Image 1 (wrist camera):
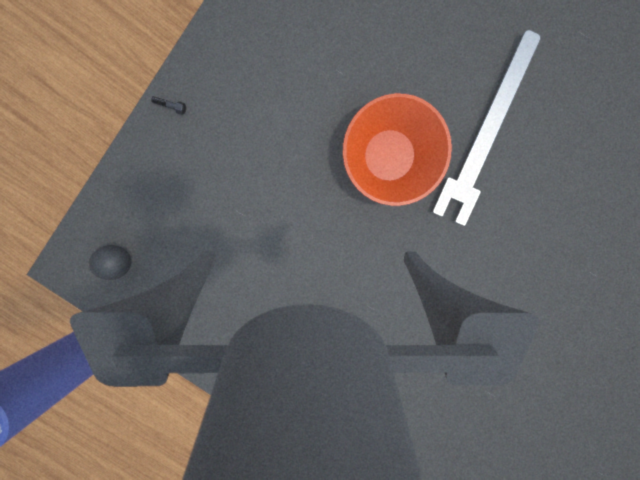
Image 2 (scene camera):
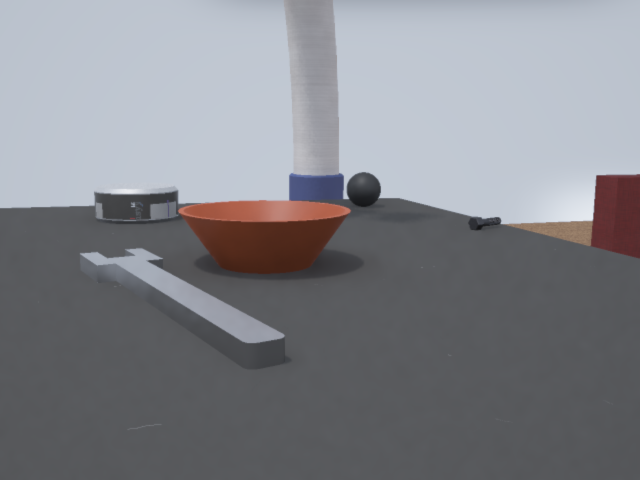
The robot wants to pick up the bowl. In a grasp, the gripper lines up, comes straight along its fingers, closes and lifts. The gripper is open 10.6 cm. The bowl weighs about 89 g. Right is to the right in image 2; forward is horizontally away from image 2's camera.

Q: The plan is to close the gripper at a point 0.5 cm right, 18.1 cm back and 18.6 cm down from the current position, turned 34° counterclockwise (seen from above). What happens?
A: It swings in the fingers, since they grip too far from its center of mass.
